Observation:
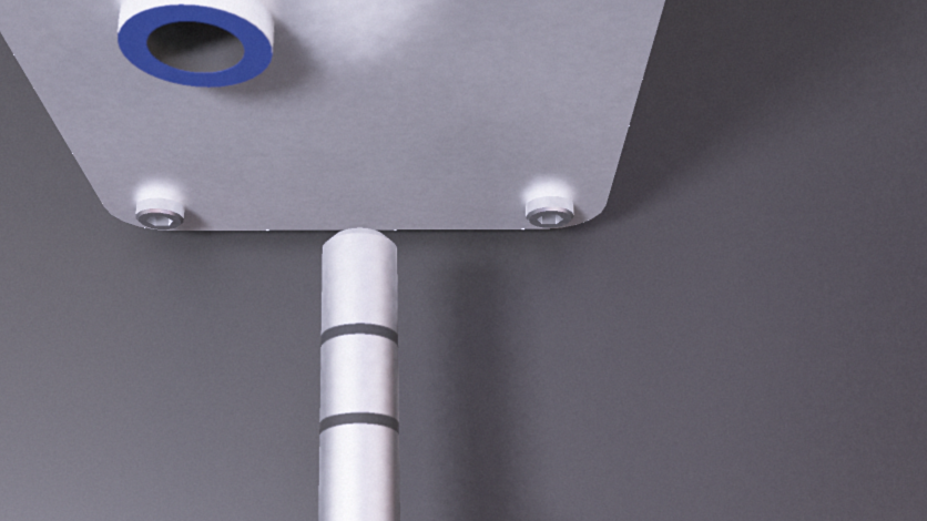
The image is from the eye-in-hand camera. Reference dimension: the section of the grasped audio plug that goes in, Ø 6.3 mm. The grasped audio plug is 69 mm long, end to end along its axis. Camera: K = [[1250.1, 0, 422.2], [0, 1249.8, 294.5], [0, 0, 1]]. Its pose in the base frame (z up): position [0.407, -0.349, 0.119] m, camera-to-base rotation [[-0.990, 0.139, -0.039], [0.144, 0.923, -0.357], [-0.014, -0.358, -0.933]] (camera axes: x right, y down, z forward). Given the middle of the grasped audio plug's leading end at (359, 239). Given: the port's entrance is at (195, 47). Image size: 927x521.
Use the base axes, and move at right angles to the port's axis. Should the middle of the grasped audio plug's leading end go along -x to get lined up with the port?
No
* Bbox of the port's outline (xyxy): [146, 20, 244, 72]
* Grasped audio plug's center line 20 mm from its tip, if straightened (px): (354, 469)
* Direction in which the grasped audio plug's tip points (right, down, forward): [-0.02, -0.92, 0.40]
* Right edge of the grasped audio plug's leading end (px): (385, 240)

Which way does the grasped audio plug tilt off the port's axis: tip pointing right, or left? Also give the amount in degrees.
Left, 1°

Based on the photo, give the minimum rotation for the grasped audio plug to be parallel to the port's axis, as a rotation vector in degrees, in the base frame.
[-3, 0, -1]
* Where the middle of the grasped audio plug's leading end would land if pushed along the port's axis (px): (361, 165)

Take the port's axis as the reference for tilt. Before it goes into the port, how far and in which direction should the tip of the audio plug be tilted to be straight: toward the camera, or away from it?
3° toward the camera

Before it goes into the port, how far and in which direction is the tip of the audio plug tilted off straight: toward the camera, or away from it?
3° away from the camera
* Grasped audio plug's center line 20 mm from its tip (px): (359, 466)

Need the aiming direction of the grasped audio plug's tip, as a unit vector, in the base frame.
[-0.12, -0.99, -0.05]
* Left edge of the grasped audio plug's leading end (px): (333, 238)

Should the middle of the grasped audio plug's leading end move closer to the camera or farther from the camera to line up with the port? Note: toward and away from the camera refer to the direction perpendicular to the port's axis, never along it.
Closer

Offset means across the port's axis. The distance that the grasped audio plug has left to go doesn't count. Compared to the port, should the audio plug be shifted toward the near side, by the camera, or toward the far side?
Toward the near side, 17.4 mm.
